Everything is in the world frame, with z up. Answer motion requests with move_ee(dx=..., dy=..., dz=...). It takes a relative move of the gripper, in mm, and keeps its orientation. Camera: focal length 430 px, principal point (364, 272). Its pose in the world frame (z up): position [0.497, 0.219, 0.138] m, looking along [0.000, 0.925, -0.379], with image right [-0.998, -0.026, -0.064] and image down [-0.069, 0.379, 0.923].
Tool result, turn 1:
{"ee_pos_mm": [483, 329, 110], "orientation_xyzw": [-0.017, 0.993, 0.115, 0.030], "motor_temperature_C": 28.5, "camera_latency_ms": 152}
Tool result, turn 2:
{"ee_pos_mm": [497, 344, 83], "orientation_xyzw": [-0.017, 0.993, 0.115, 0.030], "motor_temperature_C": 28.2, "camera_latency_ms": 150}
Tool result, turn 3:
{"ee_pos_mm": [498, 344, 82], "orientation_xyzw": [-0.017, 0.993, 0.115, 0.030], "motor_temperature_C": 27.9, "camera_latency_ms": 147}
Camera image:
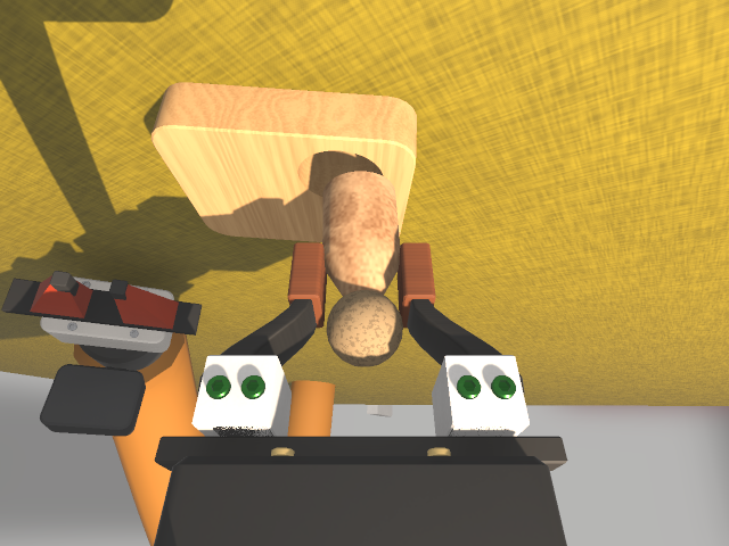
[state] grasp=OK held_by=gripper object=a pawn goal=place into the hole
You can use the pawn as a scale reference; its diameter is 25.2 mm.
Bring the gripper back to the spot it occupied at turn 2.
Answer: move_ee(dx=-1, dy=0, dz=1)
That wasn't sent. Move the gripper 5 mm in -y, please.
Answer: move_ee(dx=0, dy=-5, dz=0)
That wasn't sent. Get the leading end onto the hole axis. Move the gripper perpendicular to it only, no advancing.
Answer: move_ee(dx=6, dy=-6, dz=0)
